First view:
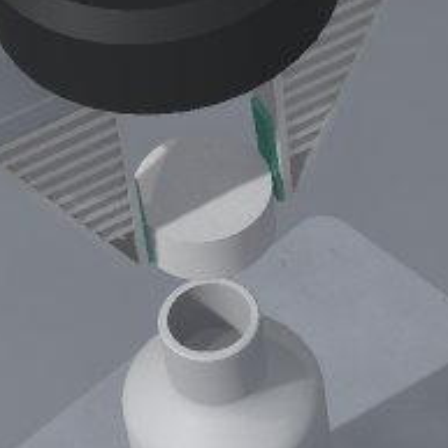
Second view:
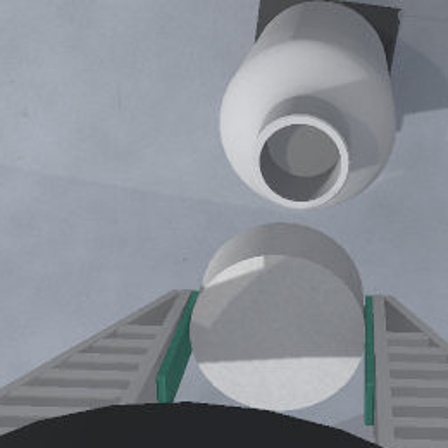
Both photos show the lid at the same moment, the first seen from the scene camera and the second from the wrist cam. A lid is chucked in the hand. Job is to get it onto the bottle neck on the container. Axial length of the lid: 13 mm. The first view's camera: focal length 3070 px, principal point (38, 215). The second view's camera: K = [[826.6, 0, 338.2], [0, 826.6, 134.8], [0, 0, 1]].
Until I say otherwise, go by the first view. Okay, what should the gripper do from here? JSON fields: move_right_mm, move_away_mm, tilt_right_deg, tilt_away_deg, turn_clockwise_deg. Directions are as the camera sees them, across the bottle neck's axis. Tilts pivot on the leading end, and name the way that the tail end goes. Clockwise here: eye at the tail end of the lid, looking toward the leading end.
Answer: {"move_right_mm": -2.9, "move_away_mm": 9.3, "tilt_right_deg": -1, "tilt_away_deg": 0, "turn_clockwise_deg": 0}
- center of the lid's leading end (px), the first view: (207, 226)
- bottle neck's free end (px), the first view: (209, 317)
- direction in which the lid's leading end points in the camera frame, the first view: [0.12, 0.61, 0.78]
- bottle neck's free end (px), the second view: (300, 163)
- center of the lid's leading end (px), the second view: (282, 295)
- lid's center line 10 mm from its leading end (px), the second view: (279, 325)
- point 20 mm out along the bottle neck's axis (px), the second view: (293, 195)
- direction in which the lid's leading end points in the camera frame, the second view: [0.00, -0.29, 0.96]
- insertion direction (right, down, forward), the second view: [0.02, -0.29, 0.96]
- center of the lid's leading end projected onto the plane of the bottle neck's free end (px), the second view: (299, 204)
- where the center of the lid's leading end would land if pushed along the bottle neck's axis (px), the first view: (228, 349)
